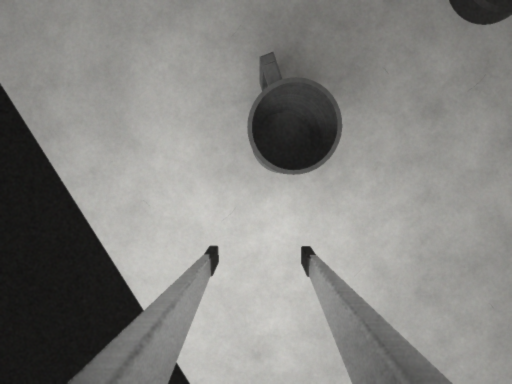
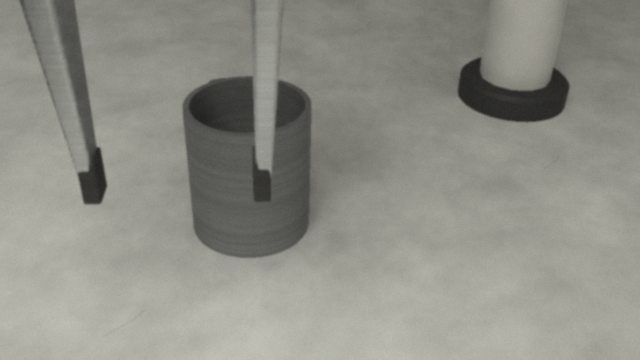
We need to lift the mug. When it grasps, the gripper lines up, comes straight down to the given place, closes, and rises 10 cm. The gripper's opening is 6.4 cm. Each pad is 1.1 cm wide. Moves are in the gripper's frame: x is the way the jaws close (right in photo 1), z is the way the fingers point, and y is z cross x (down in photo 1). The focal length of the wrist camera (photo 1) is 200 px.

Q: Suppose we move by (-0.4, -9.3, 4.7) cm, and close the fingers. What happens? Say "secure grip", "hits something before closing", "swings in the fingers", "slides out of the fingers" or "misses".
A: secure grip
